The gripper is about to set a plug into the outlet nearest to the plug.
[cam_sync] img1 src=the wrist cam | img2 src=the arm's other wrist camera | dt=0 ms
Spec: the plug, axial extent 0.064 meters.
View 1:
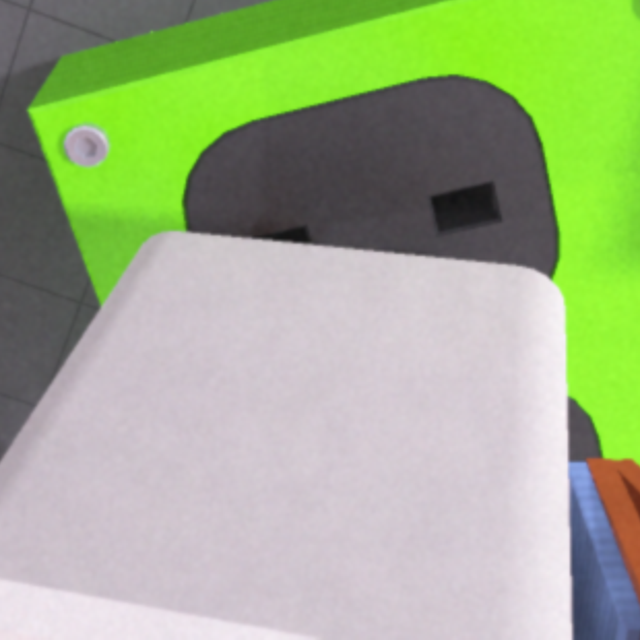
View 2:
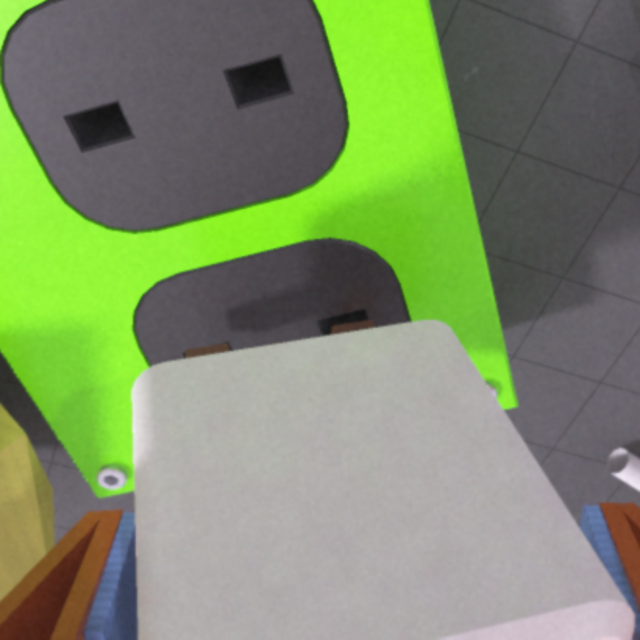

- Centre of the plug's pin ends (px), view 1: (366, 263)
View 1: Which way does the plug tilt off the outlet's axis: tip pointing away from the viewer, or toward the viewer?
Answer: Toward
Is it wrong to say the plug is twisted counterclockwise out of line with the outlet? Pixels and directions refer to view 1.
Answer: Yes
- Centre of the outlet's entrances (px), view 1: (371, 230)
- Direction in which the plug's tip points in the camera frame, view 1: [0.24, -0.42, 0.87]
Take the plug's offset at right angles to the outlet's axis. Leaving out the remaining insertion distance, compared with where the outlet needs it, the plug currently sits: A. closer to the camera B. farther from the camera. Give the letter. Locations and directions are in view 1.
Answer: B
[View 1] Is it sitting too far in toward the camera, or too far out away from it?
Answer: Too far out away from it
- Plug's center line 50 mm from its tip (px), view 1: (267, 610)
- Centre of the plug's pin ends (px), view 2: (280, 343)
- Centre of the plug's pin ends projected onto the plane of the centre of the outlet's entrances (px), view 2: (281, 330)
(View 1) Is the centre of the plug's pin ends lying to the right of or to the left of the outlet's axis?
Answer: Left
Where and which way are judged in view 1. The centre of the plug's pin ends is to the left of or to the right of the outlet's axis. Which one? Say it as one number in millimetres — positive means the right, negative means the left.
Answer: -1.1
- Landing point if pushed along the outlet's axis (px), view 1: (365, 250)
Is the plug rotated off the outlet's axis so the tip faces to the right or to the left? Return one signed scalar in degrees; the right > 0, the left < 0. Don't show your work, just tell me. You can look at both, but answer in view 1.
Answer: 13
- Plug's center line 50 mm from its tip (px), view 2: (366, 623)
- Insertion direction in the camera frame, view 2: [-0.02, -0.55, 0.84]
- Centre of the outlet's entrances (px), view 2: (277, 344)
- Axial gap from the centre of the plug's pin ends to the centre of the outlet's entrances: 3.2 mm
